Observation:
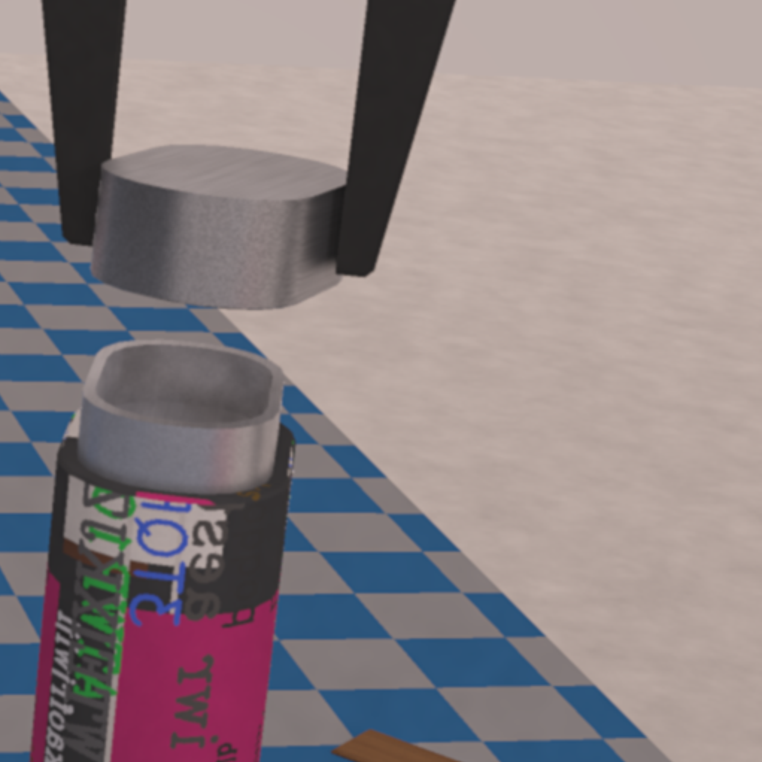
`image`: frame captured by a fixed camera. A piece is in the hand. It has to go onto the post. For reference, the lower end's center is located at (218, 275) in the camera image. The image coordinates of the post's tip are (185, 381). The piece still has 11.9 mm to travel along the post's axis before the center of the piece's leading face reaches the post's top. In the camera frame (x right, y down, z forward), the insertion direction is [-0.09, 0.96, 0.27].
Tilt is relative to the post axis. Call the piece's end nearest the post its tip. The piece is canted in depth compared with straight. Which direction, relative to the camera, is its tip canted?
Toward the camera

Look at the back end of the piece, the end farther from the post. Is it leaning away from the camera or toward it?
Away

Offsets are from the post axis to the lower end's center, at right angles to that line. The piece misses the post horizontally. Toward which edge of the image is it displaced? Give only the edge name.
right

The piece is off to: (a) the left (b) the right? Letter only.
b

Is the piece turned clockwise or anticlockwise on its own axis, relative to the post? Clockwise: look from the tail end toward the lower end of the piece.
Clockwise

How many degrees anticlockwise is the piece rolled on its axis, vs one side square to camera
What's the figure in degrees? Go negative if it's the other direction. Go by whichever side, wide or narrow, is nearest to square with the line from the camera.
-20

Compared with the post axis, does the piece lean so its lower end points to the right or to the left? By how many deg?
Left, 1 deg

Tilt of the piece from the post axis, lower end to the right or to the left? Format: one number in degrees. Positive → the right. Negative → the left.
-1

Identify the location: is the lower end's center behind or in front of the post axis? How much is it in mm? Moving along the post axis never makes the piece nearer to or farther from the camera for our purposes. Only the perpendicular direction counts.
Behind, 25.1 mm

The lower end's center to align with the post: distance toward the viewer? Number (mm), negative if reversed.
25.1

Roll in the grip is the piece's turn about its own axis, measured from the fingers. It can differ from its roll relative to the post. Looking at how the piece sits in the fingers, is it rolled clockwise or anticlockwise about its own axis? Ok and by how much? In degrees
Clockwise, 17 deg
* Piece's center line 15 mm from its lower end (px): (229, 189)
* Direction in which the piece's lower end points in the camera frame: [-0.11, 0.97, 0.23]
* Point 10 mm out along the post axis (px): (191, 322)
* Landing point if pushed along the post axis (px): (211, 342)
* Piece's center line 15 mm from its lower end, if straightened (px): (227, 190)
